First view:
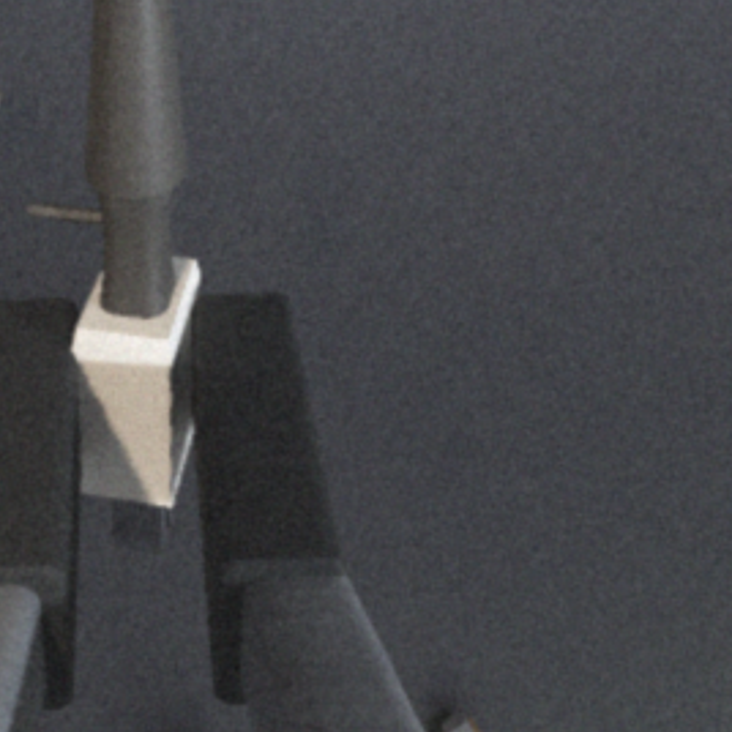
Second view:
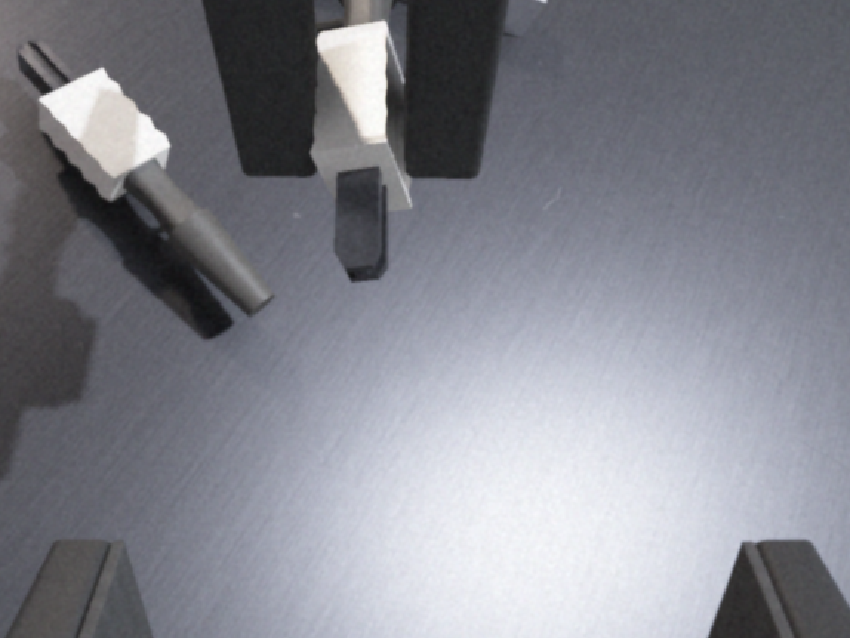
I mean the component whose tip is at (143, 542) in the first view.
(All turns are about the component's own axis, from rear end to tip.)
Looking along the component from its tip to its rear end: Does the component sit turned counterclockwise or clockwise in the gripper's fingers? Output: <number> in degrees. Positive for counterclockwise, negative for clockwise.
14
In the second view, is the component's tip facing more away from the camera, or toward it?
Toward
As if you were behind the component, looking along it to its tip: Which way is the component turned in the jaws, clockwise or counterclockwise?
Clockwise
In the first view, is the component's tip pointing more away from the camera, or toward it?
Away
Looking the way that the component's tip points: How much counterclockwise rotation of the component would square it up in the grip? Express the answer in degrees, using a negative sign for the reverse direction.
14
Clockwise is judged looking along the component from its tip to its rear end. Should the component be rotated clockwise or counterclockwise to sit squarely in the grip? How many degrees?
Clockwise, 14 degrees
